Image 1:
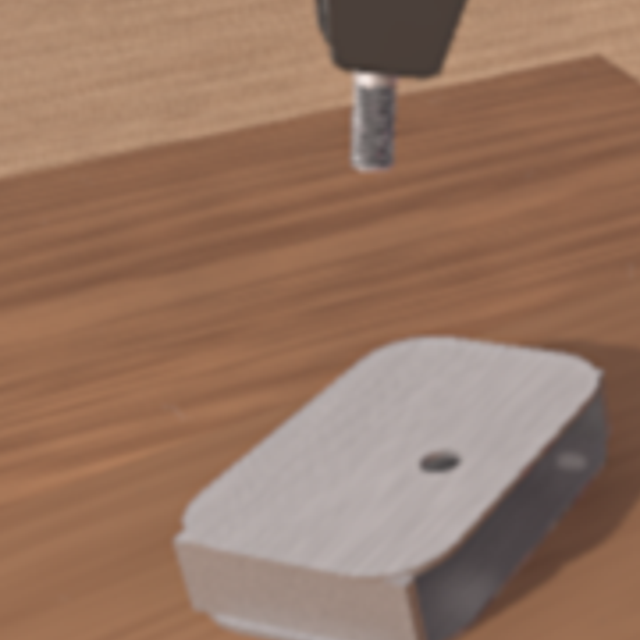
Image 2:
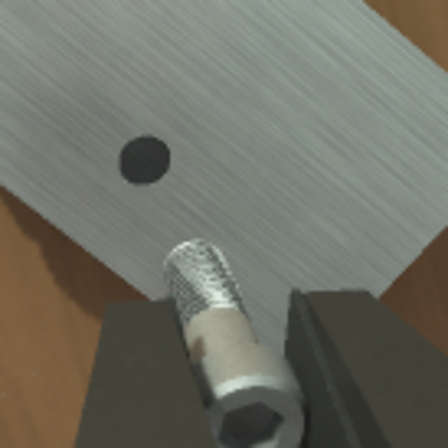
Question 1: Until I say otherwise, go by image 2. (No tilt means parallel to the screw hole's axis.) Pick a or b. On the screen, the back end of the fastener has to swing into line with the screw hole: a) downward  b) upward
b
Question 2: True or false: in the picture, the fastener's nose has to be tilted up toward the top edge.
False
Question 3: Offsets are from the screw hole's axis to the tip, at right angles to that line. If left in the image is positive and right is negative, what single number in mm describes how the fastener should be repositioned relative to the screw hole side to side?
-3 mm
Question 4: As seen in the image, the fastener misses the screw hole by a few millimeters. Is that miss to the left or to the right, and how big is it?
To the left, 3 mm
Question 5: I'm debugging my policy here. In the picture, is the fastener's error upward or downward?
Upward
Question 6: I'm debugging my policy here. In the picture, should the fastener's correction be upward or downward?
Downward
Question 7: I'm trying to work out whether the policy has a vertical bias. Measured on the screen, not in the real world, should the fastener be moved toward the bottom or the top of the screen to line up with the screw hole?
Bottom
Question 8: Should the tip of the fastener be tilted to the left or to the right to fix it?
The tip should be tilted to the right.
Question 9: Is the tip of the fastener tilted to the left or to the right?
The tip is tilted to the left.
